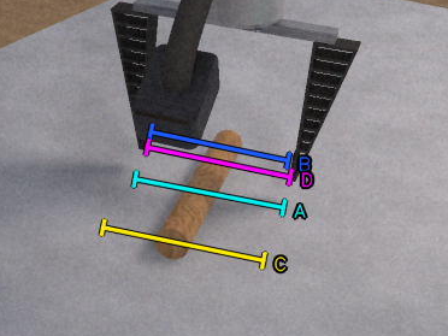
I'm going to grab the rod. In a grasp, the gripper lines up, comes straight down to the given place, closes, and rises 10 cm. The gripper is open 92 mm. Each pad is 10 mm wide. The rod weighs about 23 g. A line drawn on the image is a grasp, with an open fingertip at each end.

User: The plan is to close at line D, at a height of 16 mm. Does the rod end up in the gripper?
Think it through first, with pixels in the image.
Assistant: Open fingertips: [147, 147] and [290, 177]
Way in: clear.
The fingers overlap it by 3 mm from their tips.
They meet a corner or a slope.
That's too steep for friction to hold.
Answer: No.
